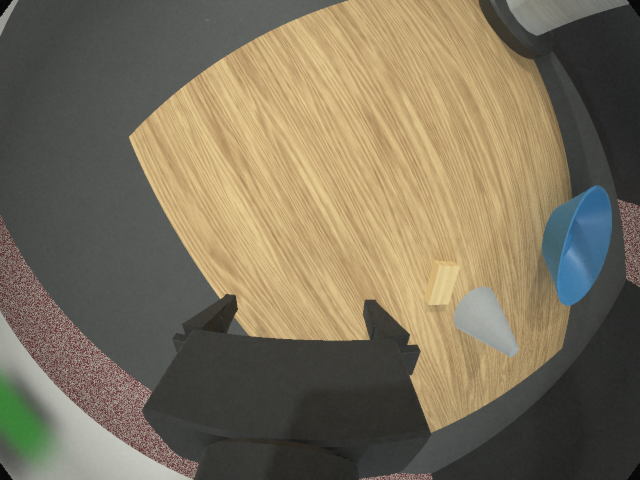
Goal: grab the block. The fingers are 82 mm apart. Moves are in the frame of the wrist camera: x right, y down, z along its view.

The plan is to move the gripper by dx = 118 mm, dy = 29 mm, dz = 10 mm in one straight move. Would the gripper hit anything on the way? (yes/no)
yes
